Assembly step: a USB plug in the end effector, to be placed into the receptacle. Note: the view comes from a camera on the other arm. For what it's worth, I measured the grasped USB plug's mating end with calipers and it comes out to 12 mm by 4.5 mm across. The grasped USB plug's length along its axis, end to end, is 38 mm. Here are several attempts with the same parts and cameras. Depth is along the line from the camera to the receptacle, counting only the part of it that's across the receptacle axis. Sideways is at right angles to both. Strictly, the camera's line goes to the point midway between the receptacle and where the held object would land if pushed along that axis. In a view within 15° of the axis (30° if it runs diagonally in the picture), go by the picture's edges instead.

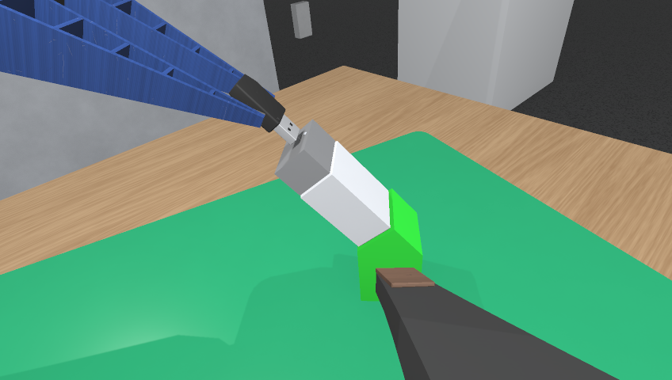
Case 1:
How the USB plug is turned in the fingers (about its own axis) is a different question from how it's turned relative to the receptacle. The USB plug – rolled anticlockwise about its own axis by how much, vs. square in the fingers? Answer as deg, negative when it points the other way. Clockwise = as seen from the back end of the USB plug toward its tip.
0

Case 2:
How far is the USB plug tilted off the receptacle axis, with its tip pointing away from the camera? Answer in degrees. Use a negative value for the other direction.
0

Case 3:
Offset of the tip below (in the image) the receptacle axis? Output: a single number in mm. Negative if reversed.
0.0
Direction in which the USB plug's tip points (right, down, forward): [0.69, 0.61, 0.39]

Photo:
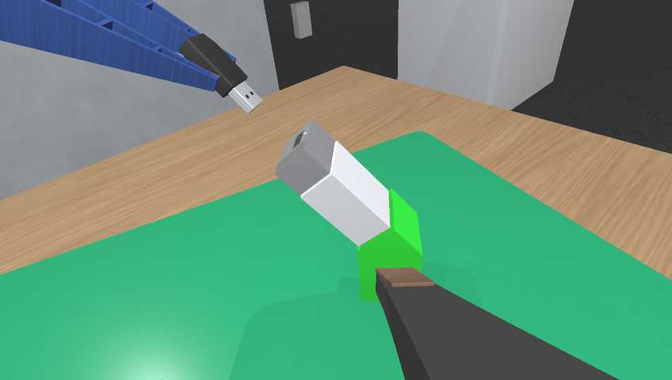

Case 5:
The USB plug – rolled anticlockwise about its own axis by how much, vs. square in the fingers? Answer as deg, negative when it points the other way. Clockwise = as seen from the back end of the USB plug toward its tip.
0

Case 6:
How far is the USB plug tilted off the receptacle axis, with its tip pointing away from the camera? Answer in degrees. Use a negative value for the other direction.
-8

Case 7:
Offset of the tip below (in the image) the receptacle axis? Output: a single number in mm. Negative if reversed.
2.4
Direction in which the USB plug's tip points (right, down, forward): [0.67, 0.70, 0.26]

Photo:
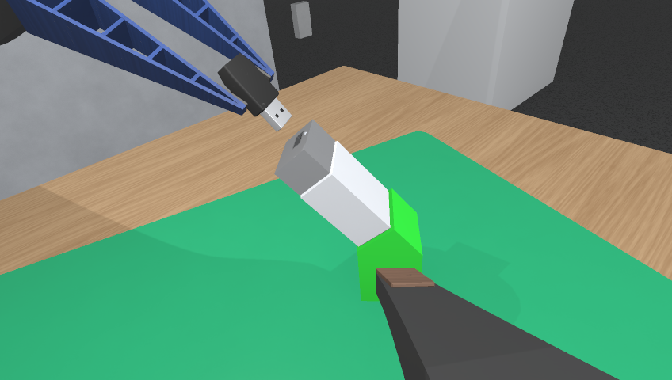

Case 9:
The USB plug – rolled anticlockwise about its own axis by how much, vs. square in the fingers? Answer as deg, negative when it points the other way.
17

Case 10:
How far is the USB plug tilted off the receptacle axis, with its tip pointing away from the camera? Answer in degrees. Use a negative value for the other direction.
-3

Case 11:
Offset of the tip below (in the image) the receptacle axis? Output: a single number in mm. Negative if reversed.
-1.3
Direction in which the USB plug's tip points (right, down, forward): [0.64, 0.69, 0.34]

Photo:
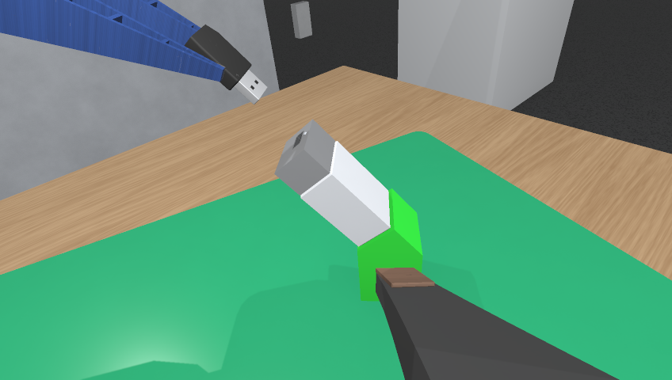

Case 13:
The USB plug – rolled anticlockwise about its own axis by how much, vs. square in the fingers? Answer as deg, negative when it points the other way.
-13

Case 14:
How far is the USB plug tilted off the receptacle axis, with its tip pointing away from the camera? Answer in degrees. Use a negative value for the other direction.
0

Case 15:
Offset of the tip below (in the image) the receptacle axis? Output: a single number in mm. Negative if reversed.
-3.4
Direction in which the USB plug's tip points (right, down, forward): [0.69, 0.61, 0.39]
